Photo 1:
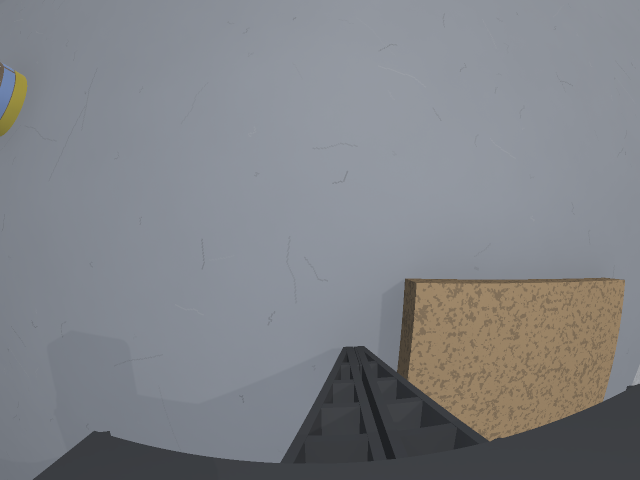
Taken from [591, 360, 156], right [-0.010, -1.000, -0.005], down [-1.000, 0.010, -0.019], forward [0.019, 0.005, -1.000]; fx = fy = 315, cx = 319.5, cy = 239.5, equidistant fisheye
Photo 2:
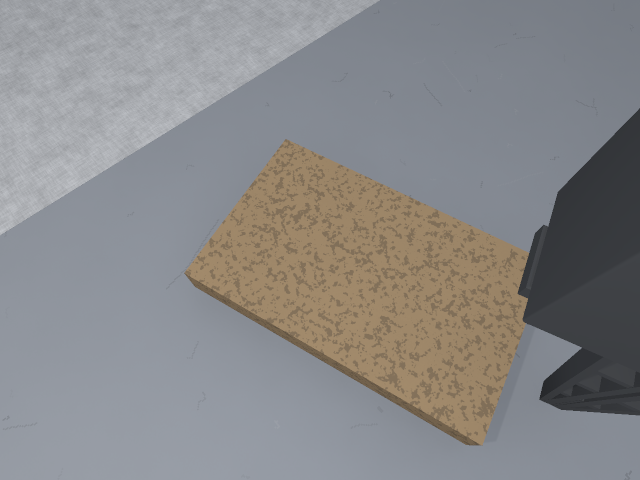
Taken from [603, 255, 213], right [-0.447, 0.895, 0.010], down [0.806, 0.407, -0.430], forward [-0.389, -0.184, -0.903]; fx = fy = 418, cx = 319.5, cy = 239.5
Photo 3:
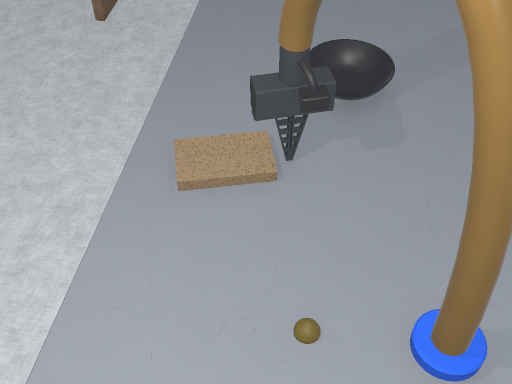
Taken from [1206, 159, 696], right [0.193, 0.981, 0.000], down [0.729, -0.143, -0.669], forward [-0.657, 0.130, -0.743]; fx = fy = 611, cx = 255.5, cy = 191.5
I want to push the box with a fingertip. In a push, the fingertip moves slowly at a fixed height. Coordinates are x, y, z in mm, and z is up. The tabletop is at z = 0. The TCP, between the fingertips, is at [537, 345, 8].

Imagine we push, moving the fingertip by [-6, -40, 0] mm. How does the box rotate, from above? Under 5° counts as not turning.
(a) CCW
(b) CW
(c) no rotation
c
